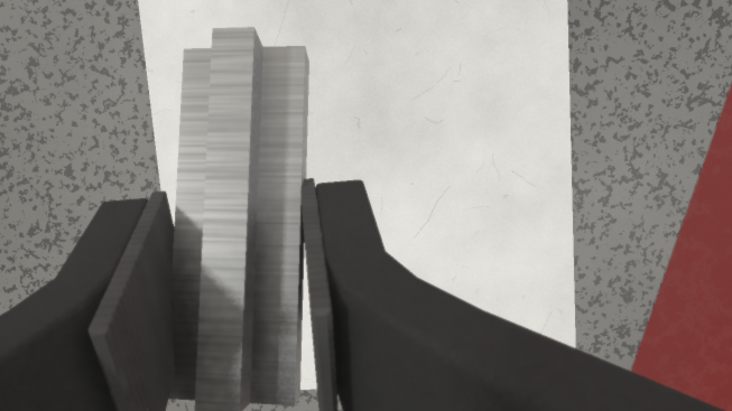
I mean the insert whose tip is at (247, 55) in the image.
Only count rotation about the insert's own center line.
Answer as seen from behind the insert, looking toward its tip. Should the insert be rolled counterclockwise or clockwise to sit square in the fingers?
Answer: Clockwise
